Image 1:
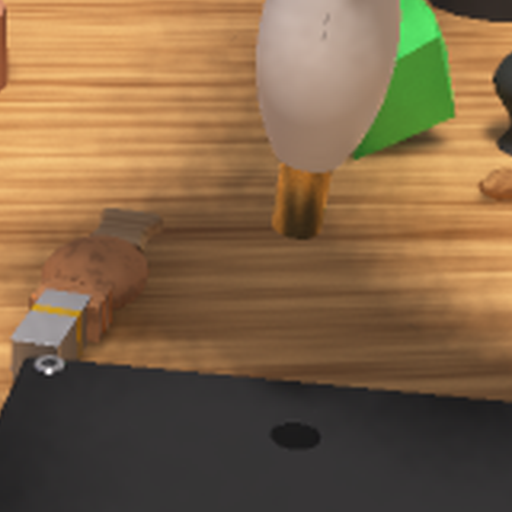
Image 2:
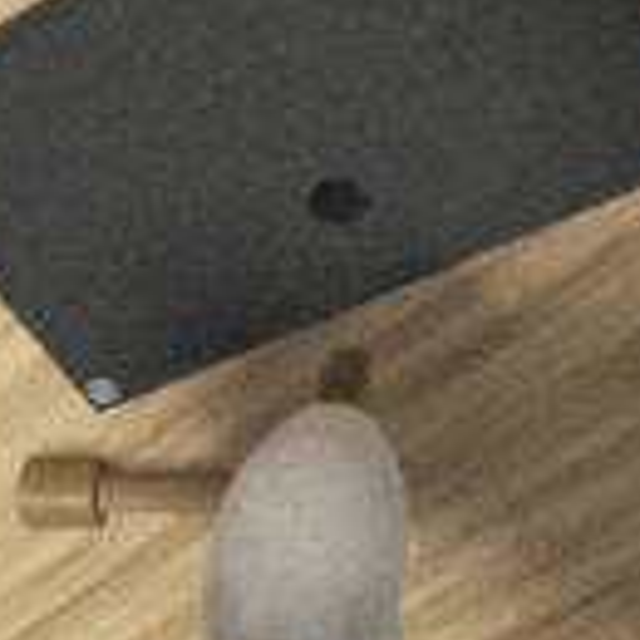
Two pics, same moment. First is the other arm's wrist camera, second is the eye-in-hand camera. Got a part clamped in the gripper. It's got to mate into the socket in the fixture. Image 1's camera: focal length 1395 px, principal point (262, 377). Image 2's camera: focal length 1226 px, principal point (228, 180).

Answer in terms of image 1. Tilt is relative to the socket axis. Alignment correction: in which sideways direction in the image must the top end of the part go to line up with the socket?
Left
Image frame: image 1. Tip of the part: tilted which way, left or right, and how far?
4° to the left
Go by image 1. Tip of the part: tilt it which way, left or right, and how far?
4° to the right
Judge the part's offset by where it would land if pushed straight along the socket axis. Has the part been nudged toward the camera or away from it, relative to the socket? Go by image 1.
Away from it
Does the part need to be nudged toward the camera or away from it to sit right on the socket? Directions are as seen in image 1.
Toward it
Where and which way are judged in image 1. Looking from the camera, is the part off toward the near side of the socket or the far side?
Far side
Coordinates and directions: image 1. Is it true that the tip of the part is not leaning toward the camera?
Yes
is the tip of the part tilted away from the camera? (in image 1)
yes
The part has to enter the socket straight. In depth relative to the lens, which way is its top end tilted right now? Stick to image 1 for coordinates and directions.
Toward the lens
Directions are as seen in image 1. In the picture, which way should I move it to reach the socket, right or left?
right
